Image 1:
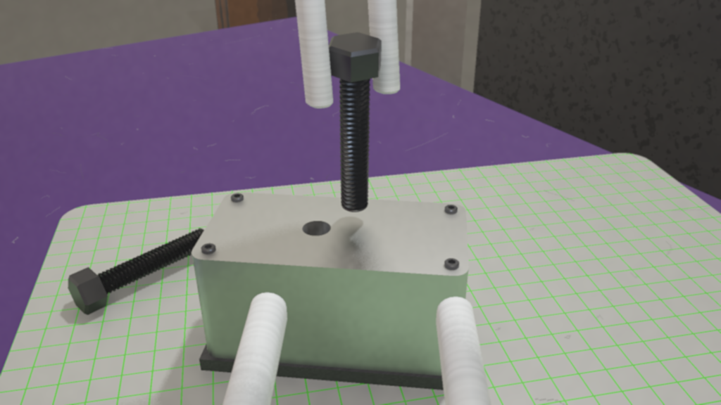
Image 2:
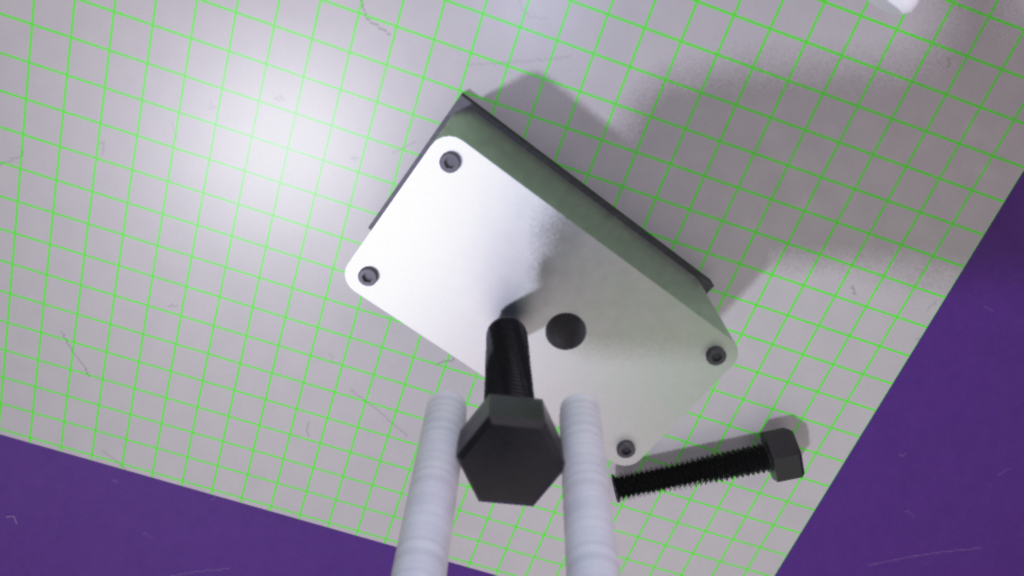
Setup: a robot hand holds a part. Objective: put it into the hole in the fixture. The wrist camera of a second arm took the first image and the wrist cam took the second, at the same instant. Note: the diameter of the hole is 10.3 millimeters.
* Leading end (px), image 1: (354, 204)
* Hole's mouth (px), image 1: (316, 228)
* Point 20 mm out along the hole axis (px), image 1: (314, 178)
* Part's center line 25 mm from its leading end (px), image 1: (354, 144)
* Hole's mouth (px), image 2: (565, 331)
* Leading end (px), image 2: (506, 334)
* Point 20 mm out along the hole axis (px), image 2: (569, 369)
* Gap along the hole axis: 6.3 mm
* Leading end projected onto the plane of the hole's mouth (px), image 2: (507, 323)
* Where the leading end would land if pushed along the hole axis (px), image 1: (354, 219)

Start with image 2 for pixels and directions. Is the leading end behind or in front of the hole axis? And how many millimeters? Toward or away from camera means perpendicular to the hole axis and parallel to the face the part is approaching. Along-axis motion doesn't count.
2.2 mm in front

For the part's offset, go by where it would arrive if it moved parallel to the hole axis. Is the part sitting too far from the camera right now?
No

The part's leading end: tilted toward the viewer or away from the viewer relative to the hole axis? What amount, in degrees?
6 degrees away

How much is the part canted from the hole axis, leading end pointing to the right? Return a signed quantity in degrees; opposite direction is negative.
-3

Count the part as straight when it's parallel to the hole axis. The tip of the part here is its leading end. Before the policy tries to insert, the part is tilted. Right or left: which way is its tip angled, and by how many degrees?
Left, 3 degrees
